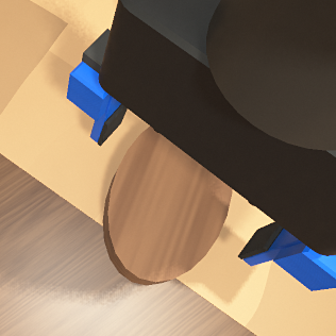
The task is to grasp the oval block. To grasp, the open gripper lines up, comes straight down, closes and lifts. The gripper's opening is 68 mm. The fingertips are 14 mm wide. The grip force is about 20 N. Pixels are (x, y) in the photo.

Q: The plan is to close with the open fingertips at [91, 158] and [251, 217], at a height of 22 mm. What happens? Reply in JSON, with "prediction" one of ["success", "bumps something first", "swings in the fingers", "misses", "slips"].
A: {"prediction": "misses"}
